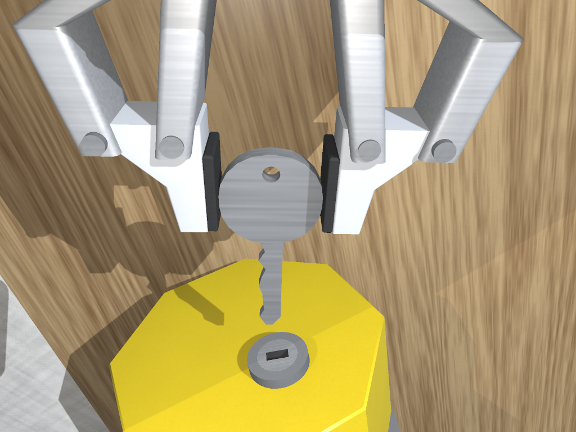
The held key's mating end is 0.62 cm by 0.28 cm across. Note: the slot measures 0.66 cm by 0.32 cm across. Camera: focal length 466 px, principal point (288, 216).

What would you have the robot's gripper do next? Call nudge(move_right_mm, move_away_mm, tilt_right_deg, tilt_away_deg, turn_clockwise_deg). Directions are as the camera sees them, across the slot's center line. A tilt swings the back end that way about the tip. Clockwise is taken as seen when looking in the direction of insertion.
nudge(-0.1, 0.0, -10, 5, -3)
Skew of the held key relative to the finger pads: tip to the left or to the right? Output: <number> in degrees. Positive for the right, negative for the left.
0.0
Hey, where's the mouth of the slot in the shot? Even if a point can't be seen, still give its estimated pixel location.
(277, 354)
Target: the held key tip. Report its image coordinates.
(269, 320)
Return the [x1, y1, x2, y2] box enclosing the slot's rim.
[266, 348, 288, 360]
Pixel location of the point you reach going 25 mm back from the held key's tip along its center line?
(270, 250)
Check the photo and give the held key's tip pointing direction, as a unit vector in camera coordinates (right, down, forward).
[-0.03, 0.83, 0.56]
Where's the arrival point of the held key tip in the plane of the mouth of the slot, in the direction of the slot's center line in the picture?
(277, 354)
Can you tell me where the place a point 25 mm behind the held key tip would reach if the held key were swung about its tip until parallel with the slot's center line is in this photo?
(251, 249)
